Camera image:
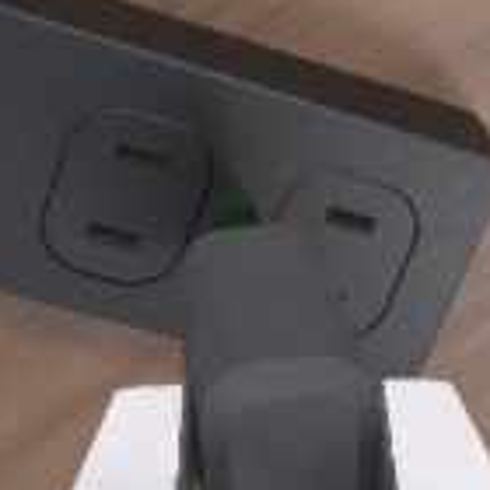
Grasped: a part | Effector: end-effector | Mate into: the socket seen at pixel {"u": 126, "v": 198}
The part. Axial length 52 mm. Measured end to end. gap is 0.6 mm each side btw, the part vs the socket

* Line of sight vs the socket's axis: 25 degrees
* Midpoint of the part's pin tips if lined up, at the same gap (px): (126, 202)
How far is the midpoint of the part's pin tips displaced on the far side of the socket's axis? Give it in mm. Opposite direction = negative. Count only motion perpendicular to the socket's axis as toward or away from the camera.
8.7
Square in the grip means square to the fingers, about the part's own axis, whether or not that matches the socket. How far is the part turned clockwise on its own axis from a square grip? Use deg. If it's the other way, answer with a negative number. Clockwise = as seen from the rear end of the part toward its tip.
-1
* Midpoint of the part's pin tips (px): (235, 250)
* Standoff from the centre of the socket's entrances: 1.4 mm
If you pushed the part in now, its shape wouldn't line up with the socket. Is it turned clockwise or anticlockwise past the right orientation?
It's turned anticlockwise past it.
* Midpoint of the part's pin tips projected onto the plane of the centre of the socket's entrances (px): (234, 245)
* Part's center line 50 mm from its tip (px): (293, 477)
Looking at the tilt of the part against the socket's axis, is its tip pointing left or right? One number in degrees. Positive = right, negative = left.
-3
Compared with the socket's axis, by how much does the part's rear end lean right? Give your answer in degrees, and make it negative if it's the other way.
3
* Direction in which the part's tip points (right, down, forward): [-0.12, -0.29, 0.95]
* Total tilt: 3 degrees
